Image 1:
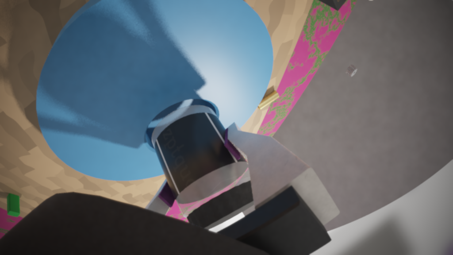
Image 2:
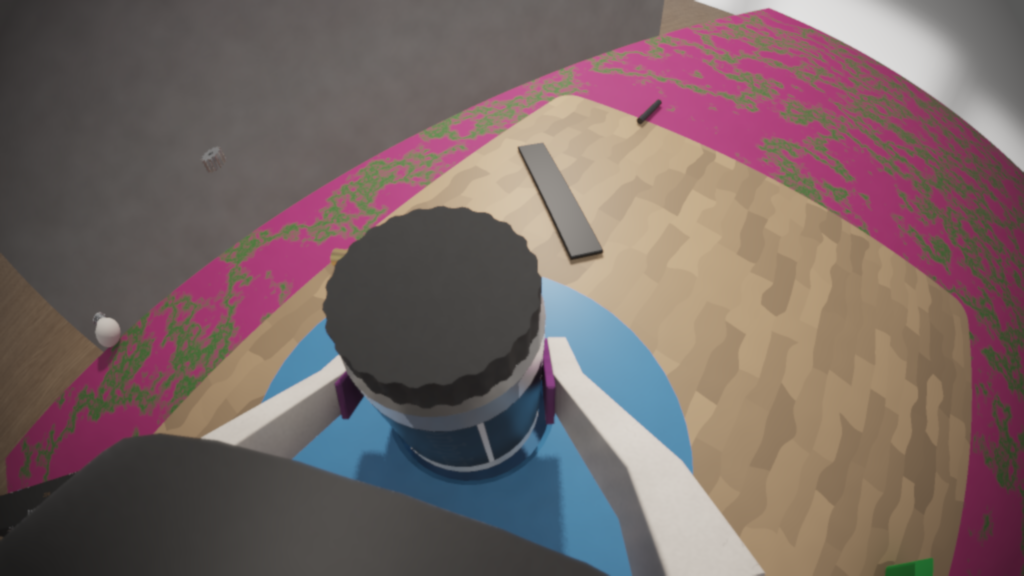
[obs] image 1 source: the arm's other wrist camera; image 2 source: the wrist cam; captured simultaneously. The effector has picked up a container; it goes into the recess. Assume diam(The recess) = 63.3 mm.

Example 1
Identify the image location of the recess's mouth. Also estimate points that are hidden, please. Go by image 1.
(183, 130)
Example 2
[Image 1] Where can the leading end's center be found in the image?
(184, 129)
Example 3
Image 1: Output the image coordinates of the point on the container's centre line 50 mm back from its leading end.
(212, 182)
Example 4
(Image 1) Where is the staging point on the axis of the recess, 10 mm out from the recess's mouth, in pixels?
(188, 139)
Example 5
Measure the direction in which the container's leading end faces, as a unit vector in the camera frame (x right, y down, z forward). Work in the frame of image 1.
[-0.49, -0.74, 0.46]
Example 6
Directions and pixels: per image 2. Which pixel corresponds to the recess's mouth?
(469, 401)
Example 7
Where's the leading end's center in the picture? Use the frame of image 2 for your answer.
(466, 402)
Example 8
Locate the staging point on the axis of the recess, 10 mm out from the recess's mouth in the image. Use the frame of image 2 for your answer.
(466, 391)
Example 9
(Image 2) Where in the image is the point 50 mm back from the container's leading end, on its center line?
(445, 340)
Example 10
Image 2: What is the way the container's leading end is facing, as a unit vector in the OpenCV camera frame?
[0.03, 0.60, 0.80]
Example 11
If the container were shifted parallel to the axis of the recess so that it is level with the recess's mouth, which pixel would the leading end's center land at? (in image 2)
(466, 402)
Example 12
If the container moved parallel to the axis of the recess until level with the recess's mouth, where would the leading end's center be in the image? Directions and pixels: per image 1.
(183, 129)
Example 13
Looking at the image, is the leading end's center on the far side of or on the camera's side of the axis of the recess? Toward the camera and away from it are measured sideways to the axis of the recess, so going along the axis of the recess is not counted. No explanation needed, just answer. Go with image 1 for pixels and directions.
Camera's side
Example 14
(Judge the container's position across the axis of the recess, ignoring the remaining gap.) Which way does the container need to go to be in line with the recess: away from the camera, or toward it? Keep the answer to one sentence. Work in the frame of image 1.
It needs to go away from the camera.
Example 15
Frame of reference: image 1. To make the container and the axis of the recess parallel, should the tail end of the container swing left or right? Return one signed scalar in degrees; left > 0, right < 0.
0
